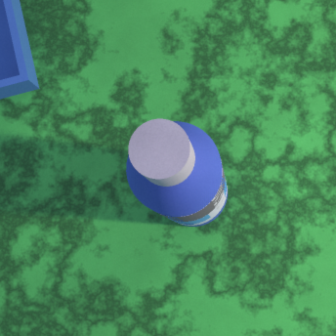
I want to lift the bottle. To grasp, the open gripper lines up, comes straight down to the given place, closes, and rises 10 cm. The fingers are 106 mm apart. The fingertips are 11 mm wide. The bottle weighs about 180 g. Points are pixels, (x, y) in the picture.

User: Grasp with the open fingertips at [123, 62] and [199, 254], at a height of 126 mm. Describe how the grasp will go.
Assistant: It's held firmly, and lifts cleanly.
